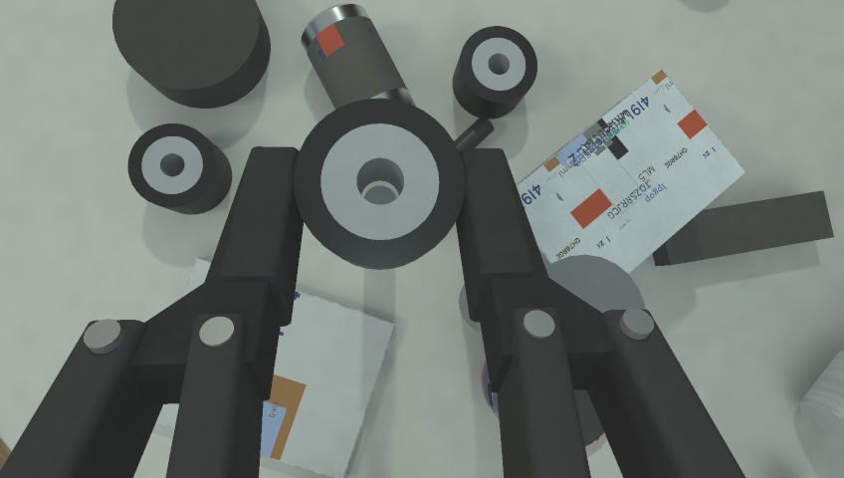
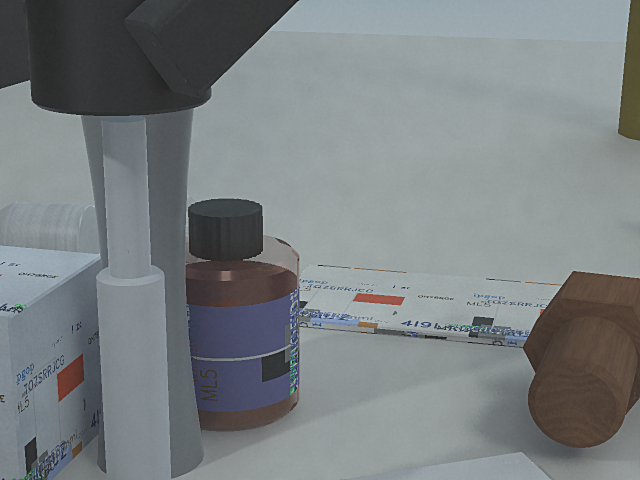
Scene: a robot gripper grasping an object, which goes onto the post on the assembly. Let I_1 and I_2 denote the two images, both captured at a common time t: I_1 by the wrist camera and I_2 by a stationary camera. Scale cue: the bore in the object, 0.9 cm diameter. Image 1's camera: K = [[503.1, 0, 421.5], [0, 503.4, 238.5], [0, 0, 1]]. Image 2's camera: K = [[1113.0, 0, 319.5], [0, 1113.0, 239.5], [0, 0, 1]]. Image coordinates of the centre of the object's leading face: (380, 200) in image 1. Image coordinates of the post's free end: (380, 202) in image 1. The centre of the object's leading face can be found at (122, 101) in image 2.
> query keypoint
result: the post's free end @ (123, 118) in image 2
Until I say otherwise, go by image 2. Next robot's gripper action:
It's lined up and straight, so guide it straight on.
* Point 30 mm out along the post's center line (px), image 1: (380, 175)
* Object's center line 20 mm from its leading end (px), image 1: (380, 182)
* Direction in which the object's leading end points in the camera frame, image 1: [-0.08, 0.09, 0.99]
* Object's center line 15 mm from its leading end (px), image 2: (119, 17)
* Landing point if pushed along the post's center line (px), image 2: (123, 118)
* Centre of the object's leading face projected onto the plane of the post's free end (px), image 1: (380, 202)
